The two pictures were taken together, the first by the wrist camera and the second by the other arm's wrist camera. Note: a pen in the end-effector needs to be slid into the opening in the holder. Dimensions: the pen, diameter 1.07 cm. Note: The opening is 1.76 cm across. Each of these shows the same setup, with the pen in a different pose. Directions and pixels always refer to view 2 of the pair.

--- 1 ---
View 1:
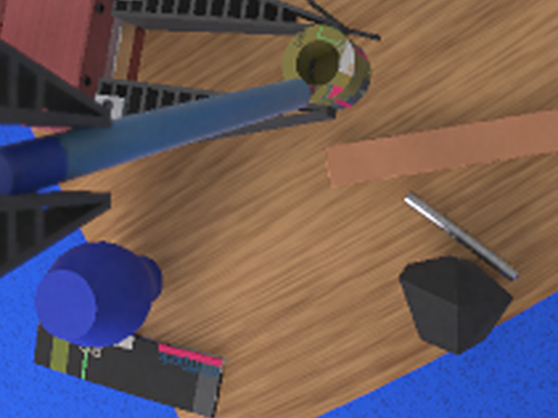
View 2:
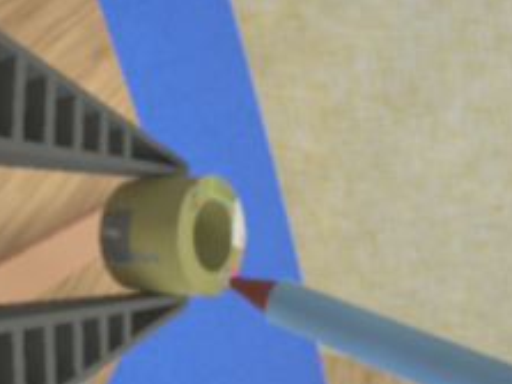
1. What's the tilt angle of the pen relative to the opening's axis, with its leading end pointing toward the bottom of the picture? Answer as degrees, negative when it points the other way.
-16

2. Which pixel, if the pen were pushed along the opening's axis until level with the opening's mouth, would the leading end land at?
[216, 275]

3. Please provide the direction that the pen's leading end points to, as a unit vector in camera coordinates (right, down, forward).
[-0.77, -0.28, 0.57]

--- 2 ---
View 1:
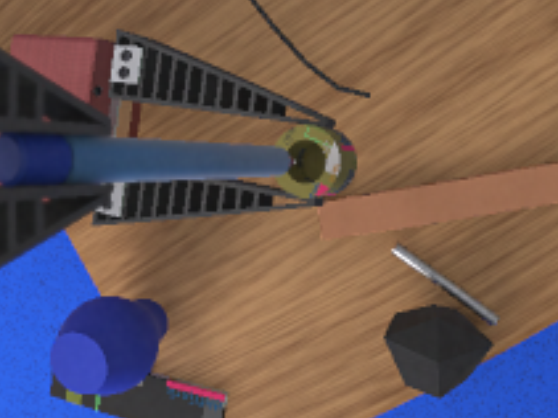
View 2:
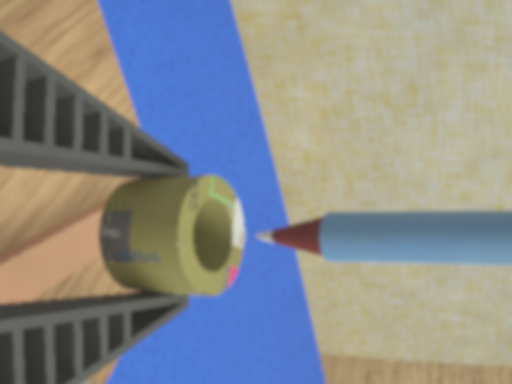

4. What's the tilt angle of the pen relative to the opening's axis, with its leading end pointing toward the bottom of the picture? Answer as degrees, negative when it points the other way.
0

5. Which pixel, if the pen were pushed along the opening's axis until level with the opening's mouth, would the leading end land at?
[213, 235]

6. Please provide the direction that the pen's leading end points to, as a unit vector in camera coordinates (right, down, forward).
[-0.83, -0.01, 0.55]

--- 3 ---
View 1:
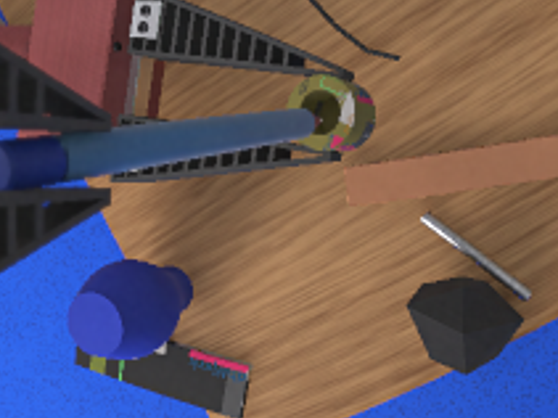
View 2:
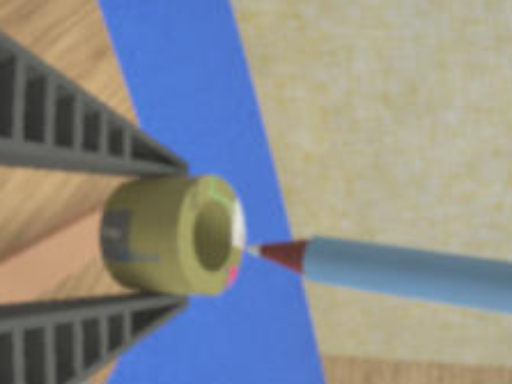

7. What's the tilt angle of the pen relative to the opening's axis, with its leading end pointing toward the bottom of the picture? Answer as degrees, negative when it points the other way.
-7

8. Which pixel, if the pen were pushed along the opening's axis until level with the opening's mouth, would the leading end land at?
[223, 247]

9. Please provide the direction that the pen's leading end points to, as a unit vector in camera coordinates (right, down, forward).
[-0.83, -0.12, 0.54]

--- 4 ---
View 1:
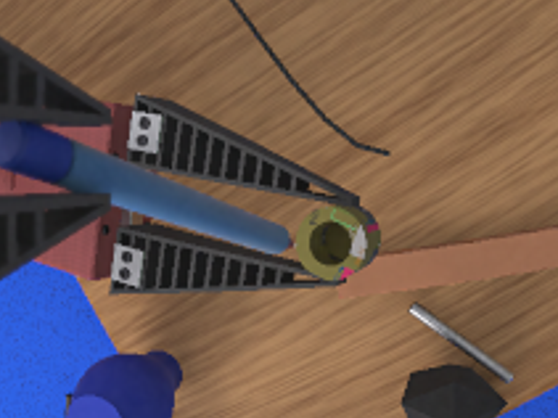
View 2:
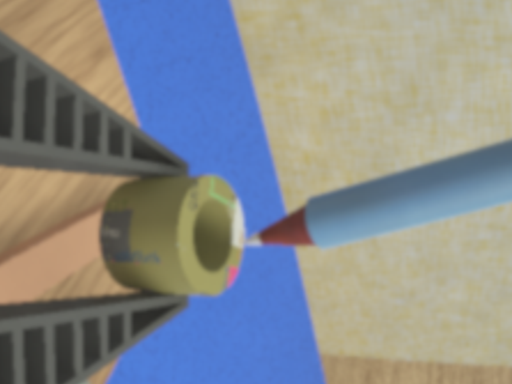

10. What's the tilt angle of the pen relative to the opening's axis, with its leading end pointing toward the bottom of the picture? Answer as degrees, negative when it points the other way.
13

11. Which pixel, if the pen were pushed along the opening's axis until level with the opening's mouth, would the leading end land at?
[190, 241]

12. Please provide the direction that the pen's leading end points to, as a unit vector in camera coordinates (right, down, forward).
[-0.78, 0.22, 0.58]

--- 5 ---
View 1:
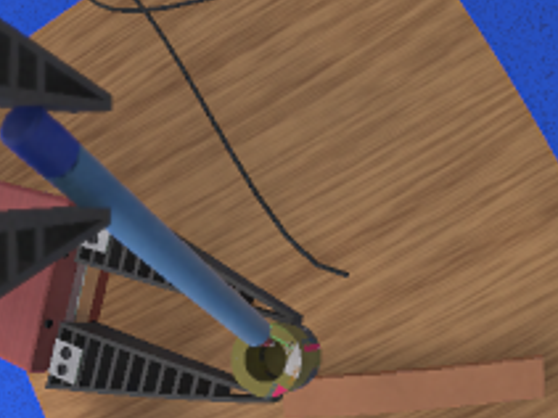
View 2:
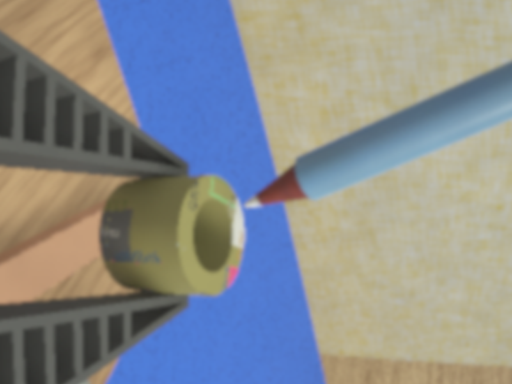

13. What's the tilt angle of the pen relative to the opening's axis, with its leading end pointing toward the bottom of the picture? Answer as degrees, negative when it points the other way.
19

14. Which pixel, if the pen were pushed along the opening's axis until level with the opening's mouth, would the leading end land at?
[222, 206]

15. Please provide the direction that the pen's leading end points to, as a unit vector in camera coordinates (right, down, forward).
[-0.76, 0.32, 0.56]

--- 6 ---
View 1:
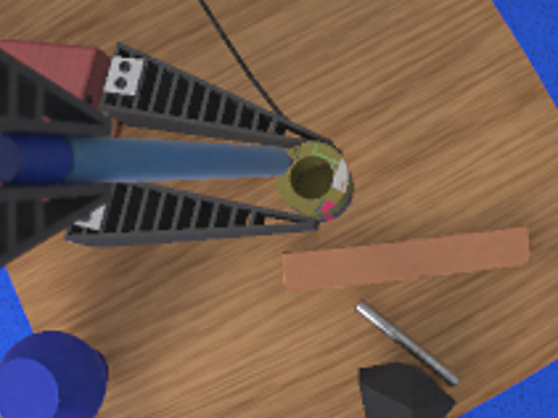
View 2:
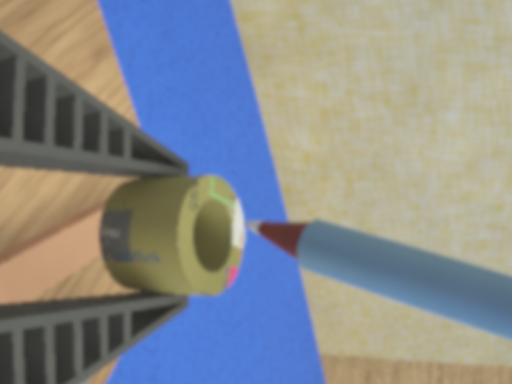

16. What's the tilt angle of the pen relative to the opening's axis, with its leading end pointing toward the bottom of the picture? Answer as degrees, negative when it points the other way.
-14

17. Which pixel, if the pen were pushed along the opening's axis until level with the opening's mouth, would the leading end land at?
[201, 223]

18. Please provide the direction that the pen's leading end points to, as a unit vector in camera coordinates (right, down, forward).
[-0.72, -0.25, 0.65]
